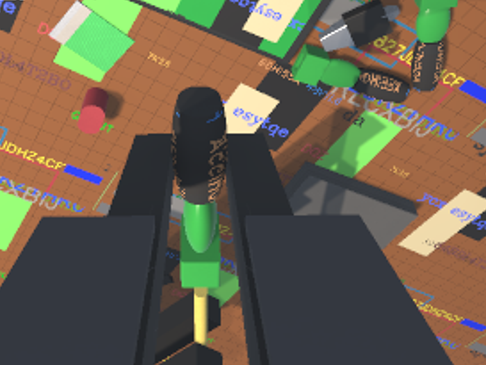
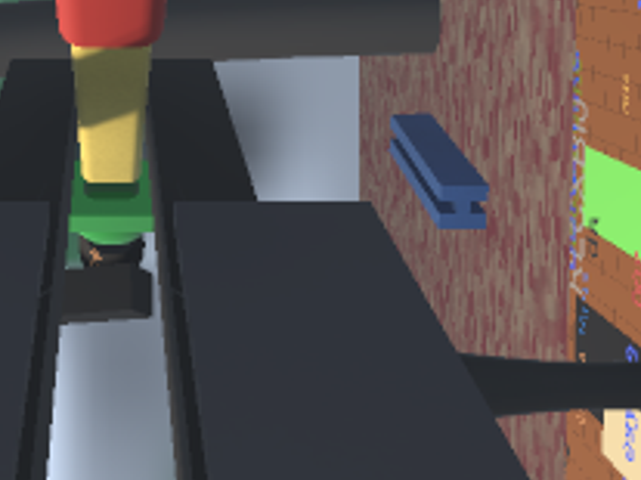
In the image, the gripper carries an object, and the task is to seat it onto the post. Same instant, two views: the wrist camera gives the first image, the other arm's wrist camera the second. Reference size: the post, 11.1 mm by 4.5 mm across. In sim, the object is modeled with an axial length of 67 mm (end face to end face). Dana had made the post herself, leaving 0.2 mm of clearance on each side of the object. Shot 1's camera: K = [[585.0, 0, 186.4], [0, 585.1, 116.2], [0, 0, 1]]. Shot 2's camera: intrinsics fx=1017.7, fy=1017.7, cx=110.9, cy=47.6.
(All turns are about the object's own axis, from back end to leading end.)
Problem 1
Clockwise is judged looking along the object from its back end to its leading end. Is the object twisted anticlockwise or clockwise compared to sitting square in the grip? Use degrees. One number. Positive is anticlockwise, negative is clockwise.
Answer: 0
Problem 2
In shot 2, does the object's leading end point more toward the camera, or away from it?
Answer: Toward
